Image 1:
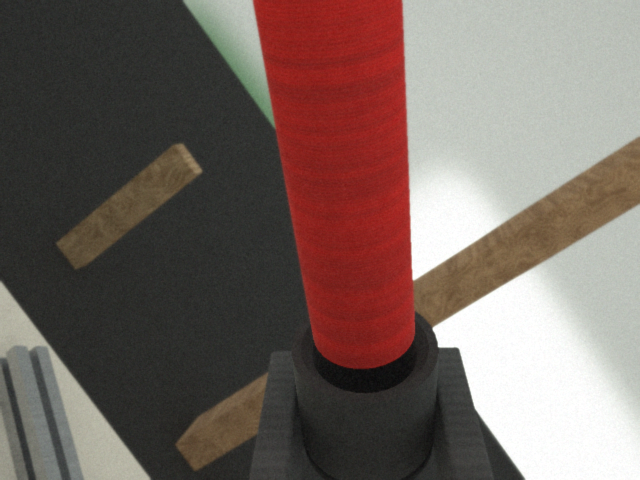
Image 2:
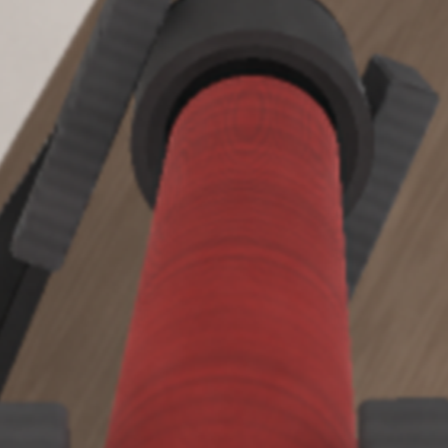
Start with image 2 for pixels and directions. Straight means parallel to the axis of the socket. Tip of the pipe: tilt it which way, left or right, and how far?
3° to the left
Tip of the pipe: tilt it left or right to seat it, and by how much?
Left by 3°
